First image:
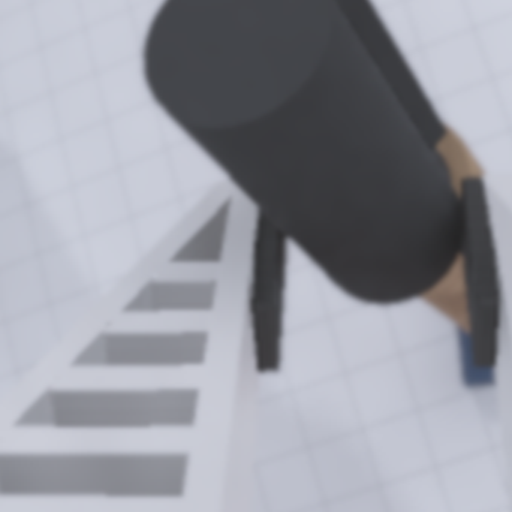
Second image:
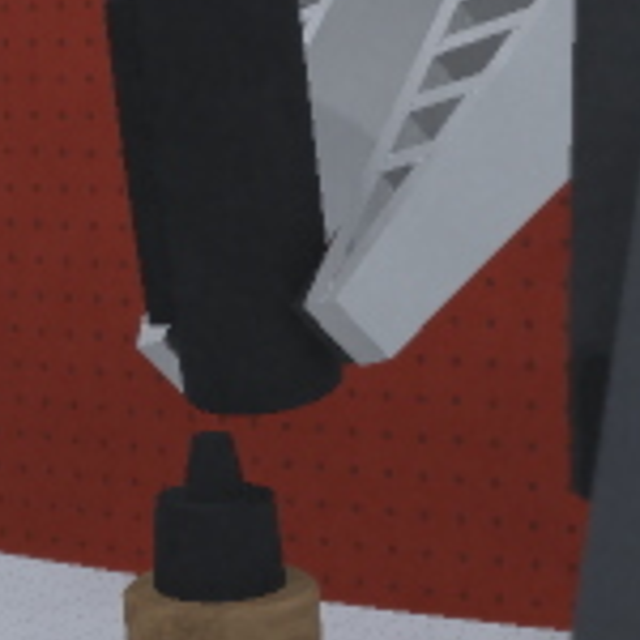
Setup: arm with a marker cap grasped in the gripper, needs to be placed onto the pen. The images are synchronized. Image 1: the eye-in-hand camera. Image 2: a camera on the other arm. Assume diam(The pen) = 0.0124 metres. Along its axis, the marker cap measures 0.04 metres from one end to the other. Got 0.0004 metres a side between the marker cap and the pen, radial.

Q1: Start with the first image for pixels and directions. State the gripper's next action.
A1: Swing the marker cap's upper end 4° to the right and 11° toward the bottom of the picture, pivoting on its bottom. Move the marker cap 0.3 cm to the left and 0.9 cm toward the top of the picture. Then slide it straight on.
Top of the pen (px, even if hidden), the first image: (368, 154)
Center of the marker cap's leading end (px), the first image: (392, 233)
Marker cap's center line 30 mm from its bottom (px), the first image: (283, 96)
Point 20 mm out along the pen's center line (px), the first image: (314, 98)
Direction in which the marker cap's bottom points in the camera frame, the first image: [0.31, 0.39, 0.87]
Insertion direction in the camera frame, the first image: [0.24, 0.21, 0.95]
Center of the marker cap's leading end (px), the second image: (264, 386)
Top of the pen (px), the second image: (211, 434)
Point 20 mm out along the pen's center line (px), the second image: (202, 216)
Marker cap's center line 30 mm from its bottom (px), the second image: (223, 79)
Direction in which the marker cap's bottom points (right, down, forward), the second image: [0.07, 0.98, 0.21]
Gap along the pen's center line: 0.3 cm
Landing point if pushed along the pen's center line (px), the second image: (265, 415)
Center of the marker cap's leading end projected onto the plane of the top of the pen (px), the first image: (398, 239)

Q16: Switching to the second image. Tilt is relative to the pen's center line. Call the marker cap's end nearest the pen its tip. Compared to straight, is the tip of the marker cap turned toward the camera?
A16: No

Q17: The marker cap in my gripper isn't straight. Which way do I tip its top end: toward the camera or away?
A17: Away from the camera.
